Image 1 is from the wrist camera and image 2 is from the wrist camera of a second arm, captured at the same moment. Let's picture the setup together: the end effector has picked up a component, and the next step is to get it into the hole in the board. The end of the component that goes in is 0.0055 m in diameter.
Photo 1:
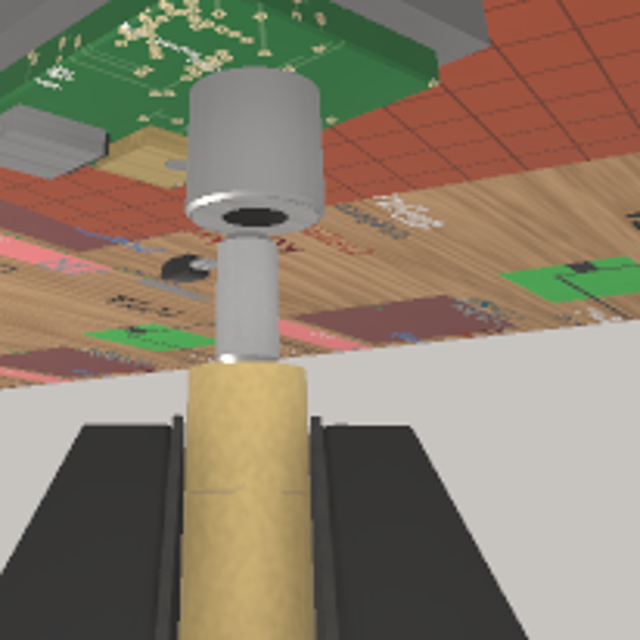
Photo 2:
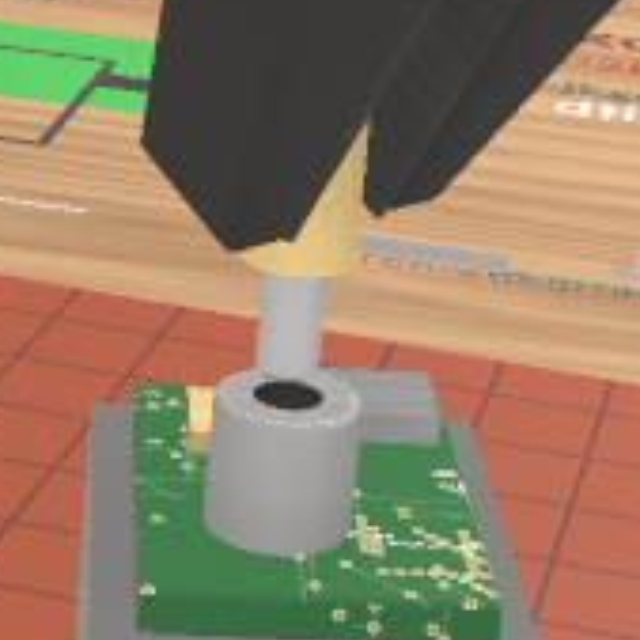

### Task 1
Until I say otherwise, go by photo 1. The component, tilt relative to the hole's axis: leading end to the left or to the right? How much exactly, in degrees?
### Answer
0°
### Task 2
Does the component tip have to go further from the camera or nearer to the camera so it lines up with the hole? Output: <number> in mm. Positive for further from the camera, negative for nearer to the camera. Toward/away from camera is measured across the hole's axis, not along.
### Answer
-1.2
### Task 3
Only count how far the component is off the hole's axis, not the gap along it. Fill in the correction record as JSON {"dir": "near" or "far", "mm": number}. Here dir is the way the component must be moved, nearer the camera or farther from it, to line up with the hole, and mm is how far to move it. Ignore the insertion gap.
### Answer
{"dir": "near", "mm": 1.2}
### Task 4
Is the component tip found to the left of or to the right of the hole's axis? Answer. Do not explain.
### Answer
Left
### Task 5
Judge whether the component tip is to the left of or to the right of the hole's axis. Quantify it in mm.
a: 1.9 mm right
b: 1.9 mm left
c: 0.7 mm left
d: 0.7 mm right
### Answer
c
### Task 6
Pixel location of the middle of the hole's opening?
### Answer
(255, 217)
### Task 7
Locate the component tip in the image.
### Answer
(247, 236)
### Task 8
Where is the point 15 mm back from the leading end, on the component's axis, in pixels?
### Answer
(247, 425)
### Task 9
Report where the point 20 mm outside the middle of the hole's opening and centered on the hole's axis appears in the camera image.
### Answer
(256, 477)
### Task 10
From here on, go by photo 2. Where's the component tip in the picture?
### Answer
(285, 374)
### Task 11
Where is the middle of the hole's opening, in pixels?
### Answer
(288, 396)
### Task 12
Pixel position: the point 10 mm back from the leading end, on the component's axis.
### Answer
(296, 267)
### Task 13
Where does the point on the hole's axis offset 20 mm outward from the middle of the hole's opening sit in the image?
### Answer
(309, 178)
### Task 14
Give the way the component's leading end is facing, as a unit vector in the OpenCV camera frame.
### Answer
[-0.09, 0.95, 0.29]
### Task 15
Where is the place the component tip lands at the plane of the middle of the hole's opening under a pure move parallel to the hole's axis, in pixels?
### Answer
(284, 389)
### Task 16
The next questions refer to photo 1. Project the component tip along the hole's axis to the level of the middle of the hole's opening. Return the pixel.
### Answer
(247, 221)
